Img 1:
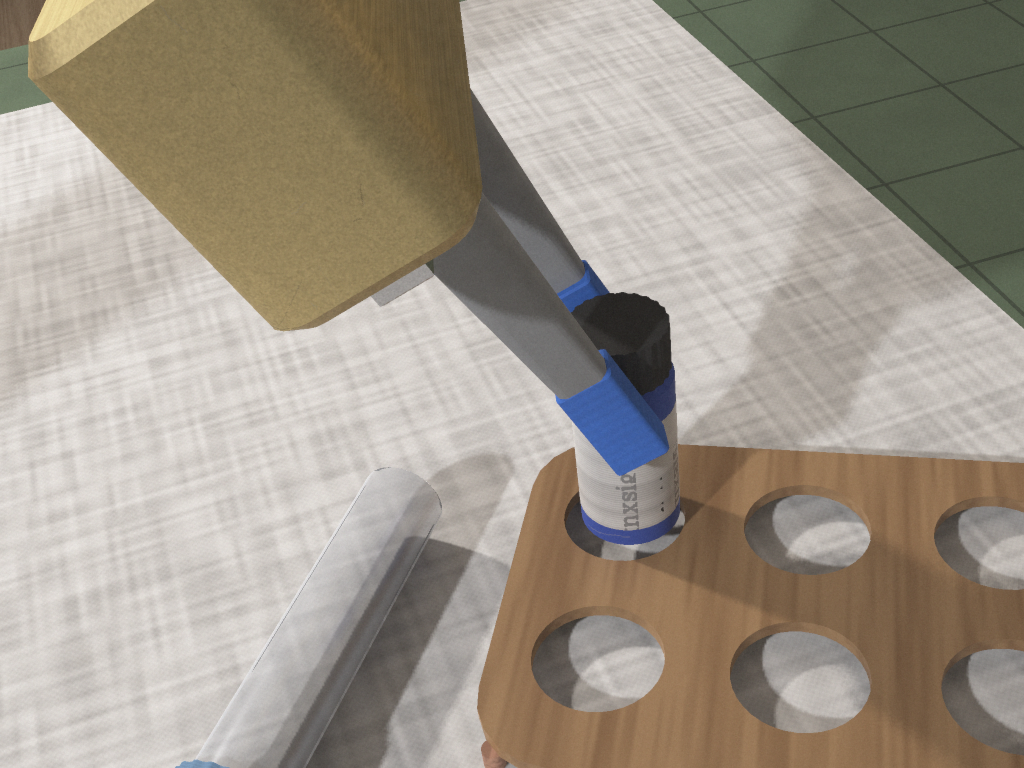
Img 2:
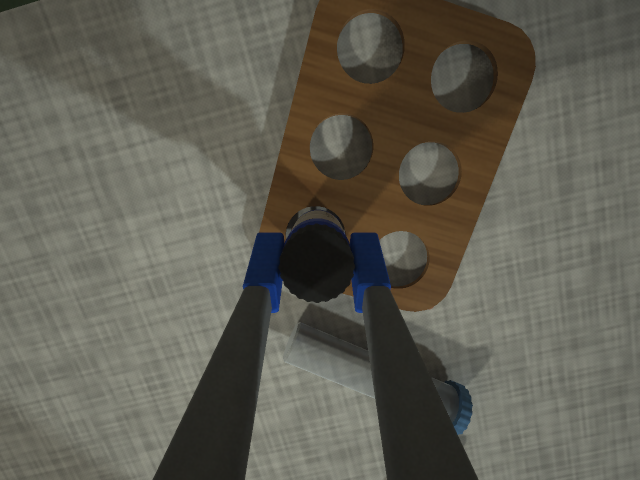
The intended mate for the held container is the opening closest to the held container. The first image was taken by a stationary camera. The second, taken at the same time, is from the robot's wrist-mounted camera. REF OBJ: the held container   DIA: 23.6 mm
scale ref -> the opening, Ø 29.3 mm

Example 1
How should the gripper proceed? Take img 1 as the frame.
It's lined up and straight, so guide it straight in.
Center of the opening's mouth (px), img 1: (624, 516)
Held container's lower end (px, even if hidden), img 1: (631, 514)
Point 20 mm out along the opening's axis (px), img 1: (619, 455)
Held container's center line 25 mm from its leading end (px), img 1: (625, 437)
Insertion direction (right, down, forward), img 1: [0.11, 0.77, 0.63]
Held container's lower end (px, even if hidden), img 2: (317, 233)
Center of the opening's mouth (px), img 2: (315, 236)
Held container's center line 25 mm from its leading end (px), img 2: (317, 244)
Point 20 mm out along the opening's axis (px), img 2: (315, 244)
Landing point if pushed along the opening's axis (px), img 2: (317, 233)
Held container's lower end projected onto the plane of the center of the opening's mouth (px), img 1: (631, 518)

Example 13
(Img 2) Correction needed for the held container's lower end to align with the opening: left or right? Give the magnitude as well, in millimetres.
1.0 mm left

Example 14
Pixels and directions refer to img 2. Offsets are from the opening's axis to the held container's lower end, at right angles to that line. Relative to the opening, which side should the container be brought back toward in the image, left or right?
Left
